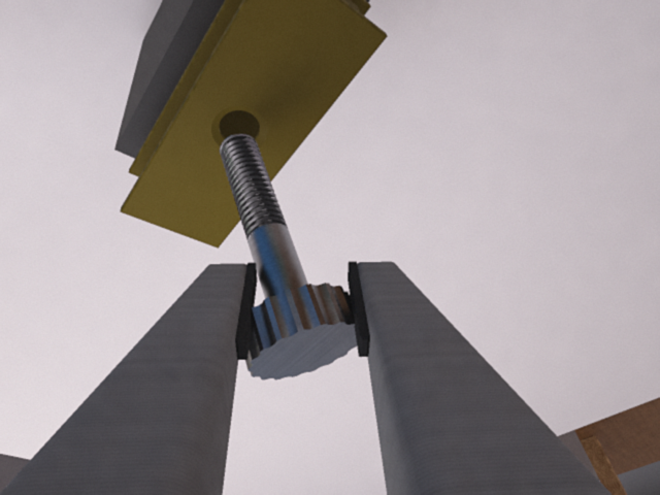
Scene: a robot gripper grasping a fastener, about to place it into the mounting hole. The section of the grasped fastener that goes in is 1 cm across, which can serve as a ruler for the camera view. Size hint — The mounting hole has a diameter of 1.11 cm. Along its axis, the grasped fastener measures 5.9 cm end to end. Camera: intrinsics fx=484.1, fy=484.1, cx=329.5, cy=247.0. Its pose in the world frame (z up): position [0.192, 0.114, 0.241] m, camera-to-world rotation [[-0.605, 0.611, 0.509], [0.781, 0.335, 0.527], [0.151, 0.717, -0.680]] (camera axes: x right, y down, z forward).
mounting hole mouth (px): [239, 130]
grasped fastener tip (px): [238, 147]
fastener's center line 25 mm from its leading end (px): [263, 221]
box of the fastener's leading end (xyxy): [219, 132, 256, 160]
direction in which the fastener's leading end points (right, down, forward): [-0.33, -0.80, 0.51]
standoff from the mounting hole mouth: 8 mm
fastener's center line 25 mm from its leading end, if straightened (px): [240, 211]
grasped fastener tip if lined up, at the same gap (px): [240, 148]
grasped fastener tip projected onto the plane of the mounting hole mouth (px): [237, 129]

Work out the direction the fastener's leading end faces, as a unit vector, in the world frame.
[-0.03, -0.26, -0.97]

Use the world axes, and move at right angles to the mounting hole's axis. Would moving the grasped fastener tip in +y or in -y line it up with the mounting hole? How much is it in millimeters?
1 mm +y

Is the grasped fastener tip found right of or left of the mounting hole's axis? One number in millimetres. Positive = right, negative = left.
-1

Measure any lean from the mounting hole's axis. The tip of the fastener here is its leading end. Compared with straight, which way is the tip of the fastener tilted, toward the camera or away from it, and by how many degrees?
Toward the camera, 10°

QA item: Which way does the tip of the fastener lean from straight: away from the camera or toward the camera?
The tip leans 10° toward the camera.

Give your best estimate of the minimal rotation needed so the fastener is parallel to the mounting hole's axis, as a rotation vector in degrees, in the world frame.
[15, -2, 0]
